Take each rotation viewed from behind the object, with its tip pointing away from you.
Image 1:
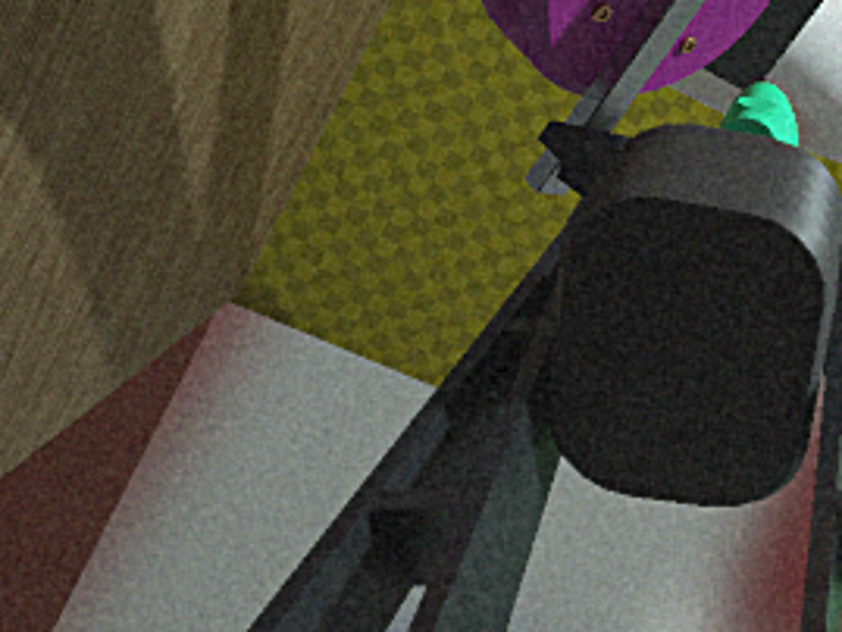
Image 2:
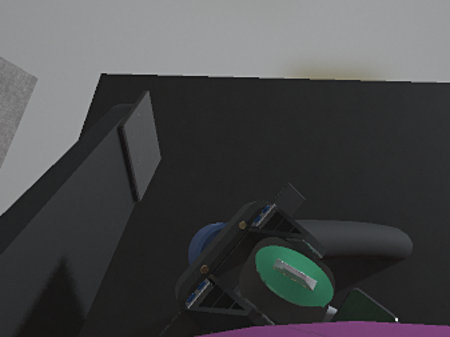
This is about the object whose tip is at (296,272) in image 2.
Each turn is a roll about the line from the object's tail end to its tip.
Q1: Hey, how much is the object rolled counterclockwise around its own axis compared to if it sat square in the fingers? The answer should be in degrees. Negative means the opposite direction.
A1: -11
